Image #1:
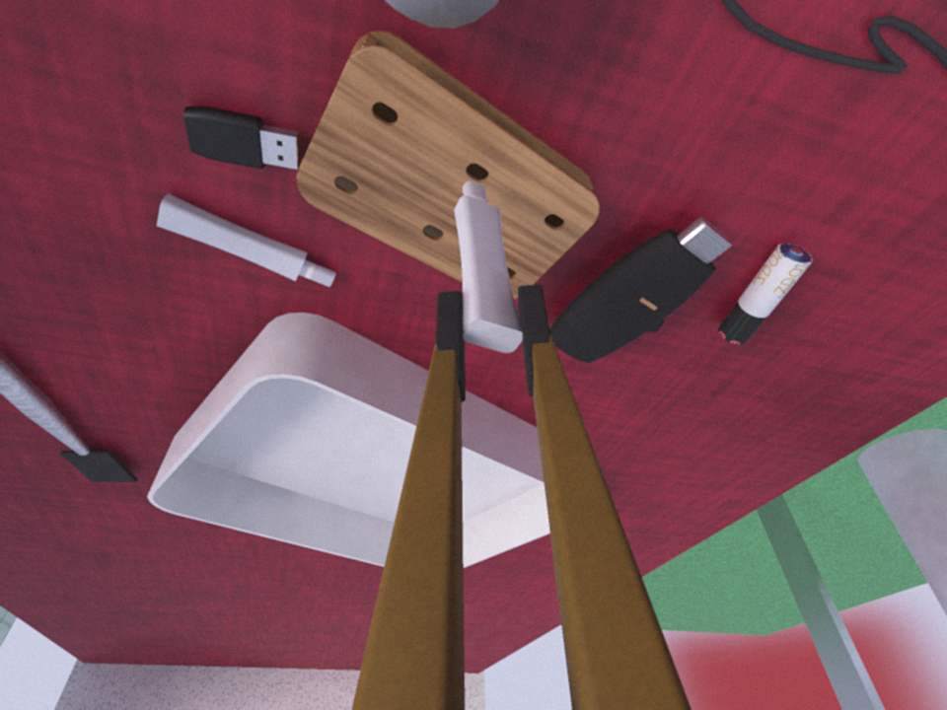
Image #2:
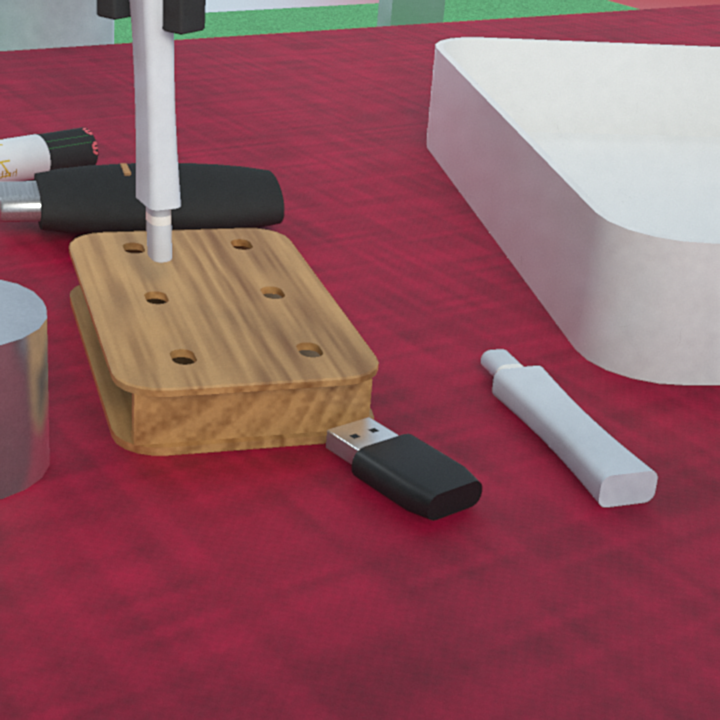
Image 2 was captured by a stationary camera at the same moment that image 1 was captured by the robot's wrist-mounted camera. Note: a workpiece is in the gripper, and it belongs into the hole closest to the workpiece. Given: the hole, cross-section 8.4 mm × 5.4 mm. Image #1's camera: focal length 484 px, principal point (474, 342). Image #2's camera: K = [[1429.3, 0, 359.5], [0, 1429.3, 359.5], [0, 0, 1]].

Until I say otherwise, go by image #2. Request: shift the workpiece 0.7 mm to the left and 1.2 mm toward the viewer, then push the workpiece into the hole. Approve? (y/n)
No. That move goes the wrong way. Tilt the workpiece's rear end 3° to the right, pivoting on its tip. Turn it 10° clockwise, as seen from its rear end. Move the workpiece 0.7 mm to the left and 1.2 mm away from the viewer. Then slide it straight in.
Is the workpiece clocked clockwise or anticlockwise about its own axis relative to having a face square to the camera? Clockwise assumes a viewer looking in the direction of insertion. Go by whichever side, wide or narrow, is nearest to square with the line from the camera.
anticlockwise
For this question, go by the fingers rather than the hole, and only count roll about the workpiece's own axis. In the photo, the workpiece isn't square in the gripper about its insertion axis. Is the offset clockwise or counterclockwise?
Clockwise
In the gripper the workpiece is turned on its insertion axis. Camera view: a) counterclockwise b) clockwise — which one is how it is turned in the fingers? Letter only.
b
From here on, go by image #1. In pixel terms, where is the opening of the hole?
(477, 173)
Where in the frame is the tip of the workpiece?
(474, 188)
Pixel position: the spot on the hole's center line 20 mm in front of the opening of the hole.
(479, 205)
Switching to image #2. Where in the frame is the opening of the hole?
(156, 297)
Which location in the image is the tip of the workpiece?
(159, 257)
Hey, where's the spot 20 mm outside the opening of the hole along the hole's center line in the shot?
(157, 219)
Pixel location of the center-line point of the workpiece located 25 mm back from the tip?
(156, 154)
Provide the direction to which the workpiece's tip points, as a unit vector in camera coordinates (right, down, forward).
[-0.03, 0.91, 0.40]
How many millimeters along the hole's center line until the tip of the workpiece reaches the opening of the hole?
10.9 mm
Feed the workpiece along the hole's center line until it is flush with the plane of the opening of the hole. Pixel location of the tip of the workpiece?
(159, 299)
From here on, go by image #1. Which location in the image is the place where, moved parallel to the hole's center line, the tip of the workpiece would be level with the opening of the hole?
(473, 172)
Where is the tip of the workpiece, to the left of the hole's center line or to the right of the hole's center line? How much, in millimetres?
1.3 mm left
